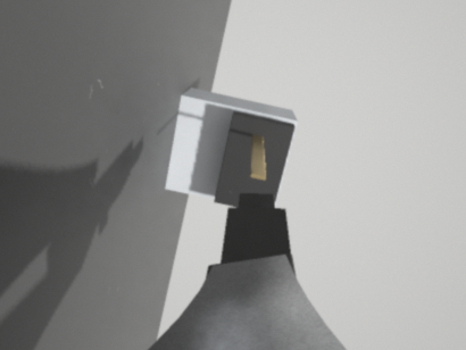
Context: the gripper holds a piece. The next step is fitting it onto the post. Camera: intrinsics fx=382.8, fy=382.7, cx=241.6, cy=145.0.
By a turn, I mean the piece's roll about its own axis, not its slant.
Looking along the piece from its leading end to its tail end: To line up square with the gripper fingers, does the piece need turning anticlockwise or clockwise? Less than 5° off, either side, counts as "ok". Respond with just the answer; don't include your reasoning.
clockwise
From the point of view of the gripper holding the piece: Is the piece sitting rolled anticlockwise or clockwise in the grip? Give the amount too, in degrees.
clockwise, 11°
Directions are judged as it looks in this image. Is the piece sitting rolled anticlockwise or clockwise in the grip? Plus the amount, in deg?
clockwise, 11°
